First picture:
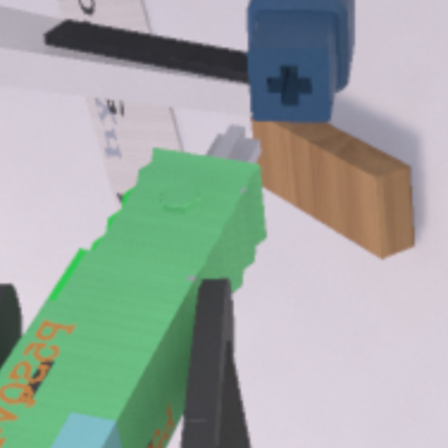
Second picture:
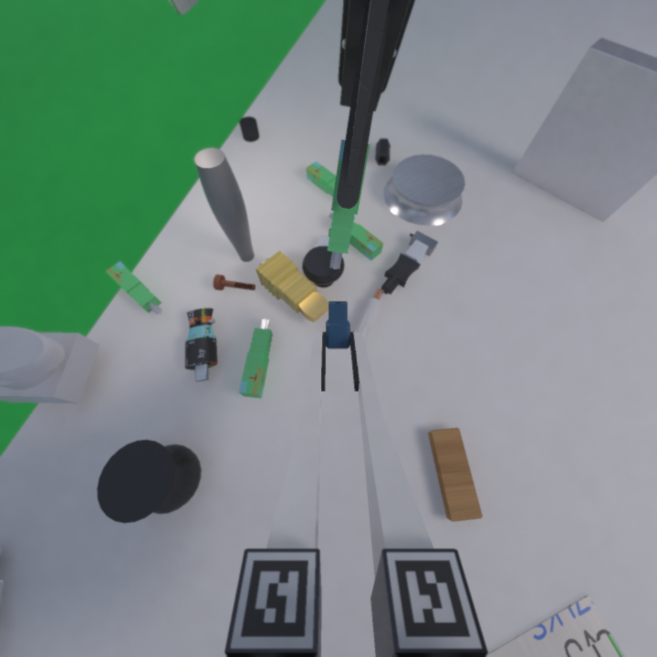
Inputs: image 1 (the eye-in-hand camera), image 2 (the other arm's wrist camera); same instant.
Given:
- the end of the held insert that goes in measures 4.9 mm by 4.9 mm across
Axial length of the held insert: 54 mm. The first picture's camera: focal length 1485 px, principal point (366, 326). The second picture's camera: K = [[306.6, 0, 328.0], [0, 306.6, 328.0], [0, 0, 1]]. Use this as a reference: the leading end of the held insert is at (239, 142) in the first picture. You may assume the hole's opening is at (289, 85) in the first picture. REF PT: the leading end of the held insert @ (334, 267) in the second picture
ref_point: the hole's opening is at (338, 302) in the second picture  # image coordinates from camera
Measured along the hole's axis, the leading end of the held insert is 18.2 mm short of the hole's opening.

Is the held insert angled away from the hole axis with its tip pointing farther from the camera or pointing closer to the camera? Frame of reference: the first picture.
Closer
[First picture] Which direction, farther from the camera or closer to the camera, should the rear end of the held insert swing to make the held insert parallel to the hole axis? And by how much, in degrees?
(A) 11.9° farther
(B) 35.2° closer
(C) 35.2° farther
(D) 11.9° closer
D
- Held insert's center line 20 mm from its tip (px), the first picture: (173, 258)
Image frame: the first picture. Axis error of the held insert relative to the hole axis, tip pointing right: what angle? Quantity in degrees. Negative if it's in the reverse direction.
+10.1
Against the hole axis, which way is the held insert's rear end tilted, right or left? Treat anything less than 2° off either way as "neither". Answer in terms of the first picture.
Left
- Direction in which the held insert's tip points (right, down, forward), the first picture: [0.28, -0.67, 0.69]
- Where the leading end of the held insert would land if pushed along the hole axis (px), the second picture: (334, 303)
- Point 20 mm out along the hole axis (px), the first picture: (271, 165)
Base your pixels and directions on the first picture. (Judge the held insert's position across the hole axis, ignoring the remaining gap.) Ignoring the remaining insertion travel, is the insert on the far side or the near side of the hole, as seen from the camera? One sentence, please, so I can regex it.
It is on the near side.
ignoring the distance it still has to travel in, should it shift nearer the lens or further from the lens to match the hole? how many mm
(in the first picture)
further from the lens, 0.8 mm
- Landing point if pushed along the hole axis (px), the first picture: (259, 71)
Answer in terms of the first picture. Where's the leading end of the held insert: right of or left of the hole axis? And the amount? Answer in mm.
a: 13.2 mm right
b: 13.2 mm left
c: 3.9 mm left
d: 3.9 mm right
c
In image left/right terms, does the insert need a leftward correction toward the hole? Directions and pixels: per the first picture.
No
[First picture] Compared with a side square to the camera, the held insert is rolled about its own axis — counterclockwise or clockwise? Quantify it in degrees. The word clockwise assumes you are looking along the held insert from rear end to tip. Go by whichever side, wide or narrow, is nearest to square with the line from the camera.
28.1° counterclockwise
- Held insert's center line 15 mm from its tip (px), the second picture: (339, 237)
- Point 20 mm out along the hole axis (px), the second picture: (338, 263)
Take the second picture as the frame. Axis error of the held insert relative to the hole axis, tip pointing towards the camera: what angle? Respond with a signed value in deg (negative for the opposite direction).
-12.8
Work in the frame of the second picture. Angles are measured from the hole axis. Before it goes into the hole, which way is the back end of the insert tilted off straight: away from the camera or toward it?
The back end is tilted 12.8° toward the camera.
